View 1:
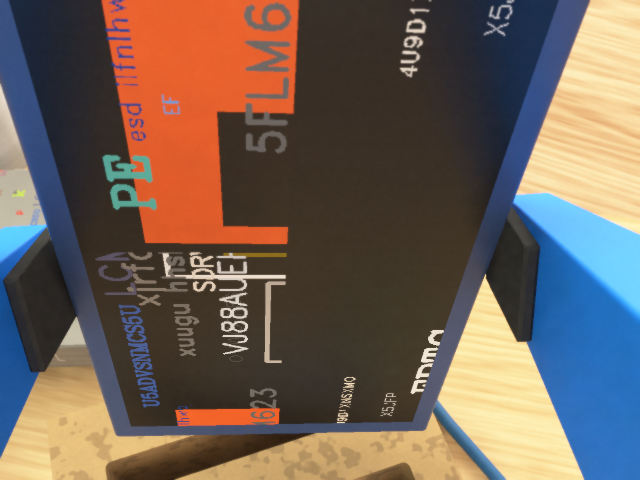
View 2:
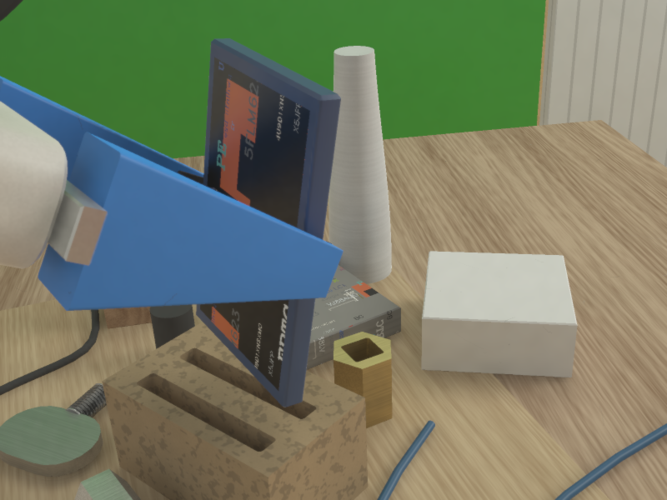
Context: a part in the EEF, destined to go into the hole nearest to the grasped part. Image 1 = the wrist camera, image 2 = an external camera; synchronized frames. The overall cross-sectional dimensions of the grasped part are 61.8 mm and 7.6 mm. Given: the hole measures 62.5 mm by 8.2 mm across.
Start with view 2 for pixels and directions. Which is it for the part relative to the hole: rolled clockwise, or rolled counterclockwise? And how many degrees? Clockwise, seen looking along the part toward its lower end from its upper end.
Clockwise, 16°
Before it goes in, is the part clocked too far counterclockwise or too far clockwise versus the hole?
clockwise
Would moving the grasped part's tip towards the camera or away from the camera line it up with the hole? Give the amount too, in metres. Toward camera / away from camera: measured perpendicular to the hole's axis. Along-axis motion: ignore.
Away, 0.0065 m
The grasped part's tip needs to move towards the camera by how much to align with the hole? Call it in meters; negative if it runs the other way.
-0.0065
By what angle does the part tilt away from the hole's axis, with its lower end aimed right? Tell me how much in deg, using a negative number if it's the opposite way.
-9
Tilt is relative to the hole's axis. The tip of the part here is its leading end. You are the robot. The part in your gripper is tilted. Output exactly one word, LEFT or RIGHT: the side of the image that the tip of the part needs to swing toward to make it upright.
RIGHT
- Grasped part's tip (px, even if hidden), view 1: (273, 418)
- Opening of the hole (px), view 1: (248, 436)
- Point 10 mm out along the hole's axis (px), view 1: (244, 420)
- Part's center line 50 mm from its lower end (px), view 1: (279, 255)
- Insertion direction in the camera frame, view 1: [0.00, 0.56, 0.83]
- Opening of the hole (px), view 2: (244, 381)
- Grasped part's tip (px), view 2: (245, 357)
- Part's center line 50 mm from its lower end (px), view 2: (256, 226)
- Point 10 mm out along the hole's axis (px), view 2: (241, 358)
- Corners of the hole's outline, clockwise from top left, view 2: (177, 357), (194, 347), (318, 407), (302, 420)
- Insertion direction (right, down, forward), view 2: [0.04, 0.89, 0.46]
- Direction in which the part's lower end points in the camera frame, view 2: [-0.12, 0.89, 0.44]
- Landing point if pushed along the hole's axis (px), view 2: (249, 391)
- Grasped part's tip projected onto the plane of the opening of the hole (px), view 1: (278, 442)
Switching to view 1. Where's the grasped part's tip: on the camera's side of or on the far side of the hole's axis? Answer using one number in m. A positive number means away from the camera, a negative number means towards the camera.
-0.0031
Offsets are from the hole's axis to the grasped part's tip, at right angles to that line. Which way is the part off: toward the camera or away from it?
Toward the camera, 3.1 mm.
